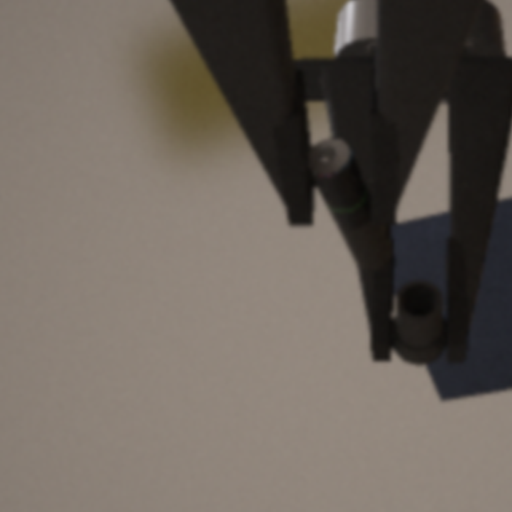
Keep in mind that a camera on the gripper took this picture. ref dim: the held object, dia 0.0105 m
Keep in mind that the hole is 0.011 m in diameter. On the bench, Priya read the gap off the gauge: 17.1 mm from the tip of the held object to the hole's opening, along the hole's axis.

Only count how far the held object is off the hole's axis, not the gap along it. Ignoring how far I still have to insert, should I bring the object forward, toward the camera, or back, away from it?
I should bring it forward.
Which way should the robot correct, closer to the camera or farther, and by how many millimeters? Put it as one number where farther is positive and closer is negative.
-4.2 mm
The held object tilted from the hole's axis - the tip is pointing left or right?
right
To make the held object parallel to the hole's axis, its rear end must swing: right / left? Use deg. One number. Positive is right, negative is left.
10
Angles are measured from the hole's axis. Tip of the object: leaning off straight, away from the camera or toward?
Away
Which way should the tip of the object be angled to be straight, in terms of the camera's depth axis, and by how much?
Toward the camera, 7°
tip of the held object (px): [373, 254]
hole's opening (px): [419, 300]
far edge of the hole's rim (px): [418, 284]
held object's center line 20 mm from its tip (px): [355, 214]
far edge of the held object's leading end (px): [372, 238]
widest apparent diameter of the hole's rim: 38 px
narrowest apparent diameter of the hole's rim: 32 px
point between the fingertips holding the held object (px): [343, 202]
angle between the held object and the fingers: 13 degrees
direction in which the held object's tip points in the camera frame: [0.23, 0.38, 0.90]
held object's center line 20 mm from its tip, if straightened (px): [368, 205]
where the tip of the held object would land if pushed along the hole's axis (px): [376, 289]
